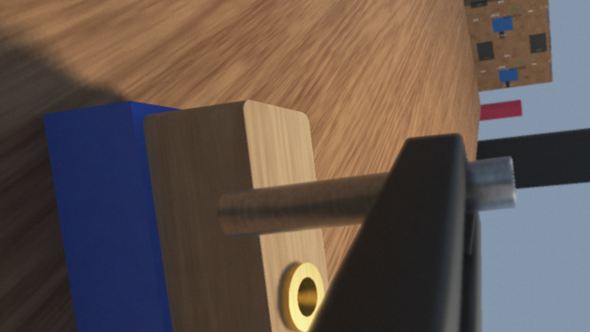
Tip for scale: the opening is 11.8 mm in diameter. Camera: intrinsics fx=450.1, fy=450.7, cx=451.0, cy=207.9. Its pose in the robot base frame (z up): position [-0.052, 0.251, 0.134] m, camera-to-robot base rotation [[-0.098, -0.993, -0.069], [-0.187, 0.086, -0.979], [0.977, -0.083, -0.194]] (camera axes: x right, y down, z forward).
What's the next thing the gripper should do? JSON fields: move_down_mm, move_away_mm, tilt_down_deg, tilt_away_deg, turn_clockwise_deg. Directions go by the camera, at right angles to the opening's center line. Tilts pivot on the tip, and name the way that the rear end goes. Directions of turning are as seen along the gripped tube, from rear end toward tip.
{"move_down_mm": 22.4, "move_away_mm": 35.2, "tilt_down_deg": 2, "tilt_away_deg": -1, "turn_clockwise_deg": 0}
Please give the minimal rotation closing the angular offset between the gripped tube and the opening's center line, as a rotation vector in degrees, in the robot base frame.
[-2, -1, 0]
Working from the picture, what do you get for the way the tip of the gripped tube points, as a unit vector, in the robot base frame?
[-0.02, 0.03, -1.00]
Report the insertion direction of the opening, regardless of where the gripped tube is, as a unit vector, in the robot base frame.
[0.00, 0.00, -1.00]
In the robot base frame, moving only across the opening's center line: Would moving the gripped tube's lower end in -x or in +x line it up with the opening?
-x
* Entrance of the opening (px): (307, 296)
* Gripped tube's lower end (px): (232, 214)
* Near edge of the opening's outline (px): (297, 299)
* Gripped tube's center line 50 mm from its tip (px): (447, 189)
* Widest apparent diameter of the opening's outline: 40 px
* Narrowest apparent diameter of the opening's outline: 20 px
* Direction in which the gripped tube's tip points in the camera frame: [-0.98, 0.11, 0.17]
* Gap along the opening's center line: 2.0 mm
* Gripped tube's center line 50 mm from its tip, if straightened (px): (446, 195)
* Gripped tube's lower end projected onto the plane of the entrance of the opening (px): (225, 215)
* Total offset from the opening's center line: 41.7 mm
